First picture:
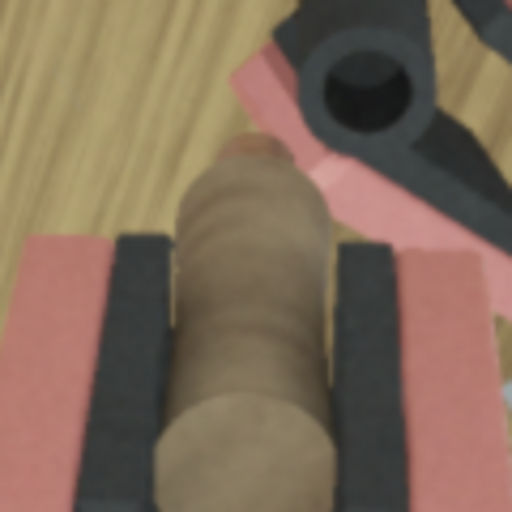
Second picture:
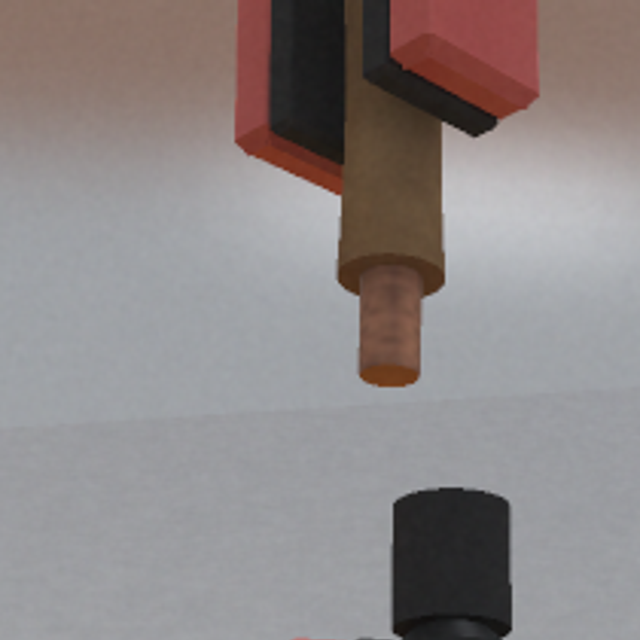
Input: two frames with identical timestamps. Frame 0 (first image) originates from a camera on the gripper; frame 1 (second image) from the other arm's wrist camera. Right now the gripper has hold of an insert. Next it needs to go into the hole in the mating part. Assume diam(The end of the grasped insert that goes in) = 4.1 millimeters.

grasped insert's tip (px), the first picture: [255, 169]
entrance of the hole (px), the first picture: [367, 93]
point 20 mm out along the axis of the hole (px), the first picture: [376, 253]
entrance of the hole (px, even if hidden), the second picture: [451, 507]
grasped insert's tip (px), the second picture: [389, 376]
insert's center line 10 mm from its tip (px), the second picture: [391, 237]
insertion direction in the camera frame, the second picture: [0.01, 0.98, -0.21]
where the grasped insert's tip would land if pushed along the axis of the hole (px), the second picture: [388, 526]
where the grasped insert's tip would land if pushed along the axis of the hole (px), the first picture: [259, 91]
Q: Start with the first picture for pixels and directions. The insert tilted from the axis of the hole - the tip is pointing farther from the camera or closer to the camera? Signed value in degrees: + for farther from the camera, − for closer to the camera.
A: 0
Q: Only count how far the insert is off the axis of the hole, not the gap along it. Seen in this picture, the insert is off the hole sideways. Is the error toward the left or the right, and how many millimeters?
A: Toward the left, 5.7 mm
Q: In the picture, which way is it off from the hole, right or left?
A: left
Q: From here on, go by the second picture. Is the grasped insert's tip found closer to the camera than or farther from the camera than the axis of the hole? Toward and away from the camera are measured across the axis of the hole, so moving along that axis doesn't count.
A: farther
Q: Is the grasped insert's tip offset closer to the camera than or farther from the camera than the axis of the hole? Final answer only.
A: farther
